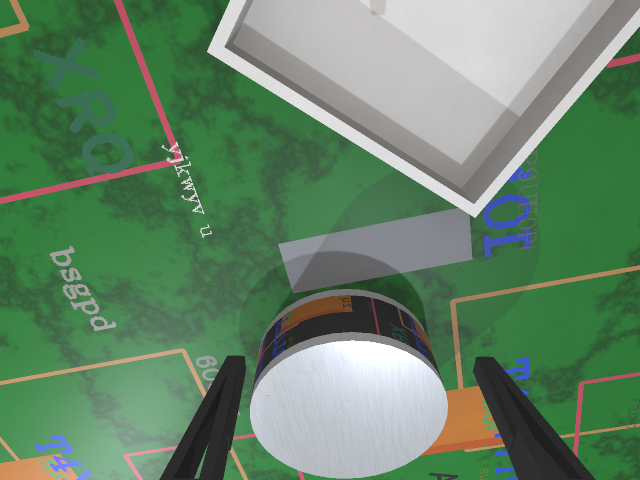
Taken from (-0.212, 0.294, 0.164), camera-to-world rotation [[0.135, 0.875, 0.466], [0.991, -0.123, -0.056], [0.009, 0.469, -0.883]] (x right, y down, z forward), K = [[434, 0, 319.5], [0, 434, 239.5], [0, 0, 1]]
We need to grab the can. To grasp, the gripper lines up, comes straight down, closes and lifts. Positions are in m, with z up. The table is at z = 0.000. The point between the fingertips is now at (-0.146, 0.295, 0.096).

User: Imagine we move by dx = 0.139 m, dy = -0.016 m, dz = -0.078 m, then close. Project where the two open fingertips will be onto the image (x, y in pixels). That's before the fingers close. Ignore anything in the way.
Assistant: (293, 457) and (385, 457)

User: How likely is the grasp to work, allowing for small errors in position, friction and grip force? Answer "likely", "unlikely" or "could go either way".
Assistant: unlikely
